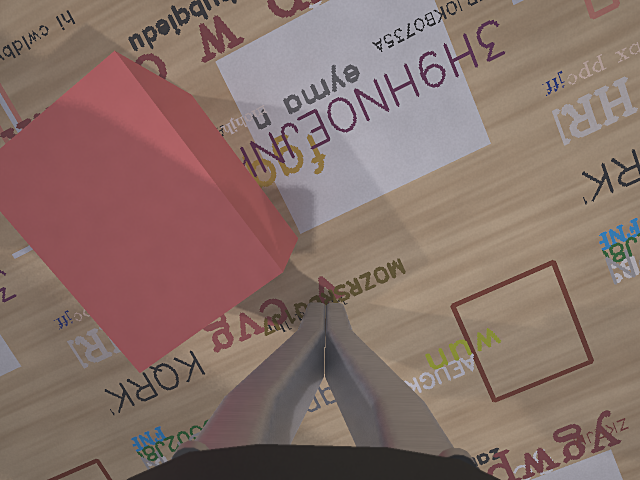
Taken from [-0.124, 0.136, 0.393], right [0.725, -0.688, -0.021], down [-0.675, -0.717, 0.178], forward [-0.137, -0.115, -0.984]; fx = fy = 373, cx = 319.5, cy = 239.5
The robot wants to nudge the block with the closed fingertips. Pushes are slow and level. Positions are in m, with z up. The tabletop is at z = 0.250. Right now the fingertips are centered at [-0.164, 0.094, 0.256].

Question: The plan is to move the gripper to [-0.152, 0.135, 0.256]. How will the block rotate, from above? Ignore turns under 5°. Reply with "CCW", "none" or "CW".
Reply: CCW
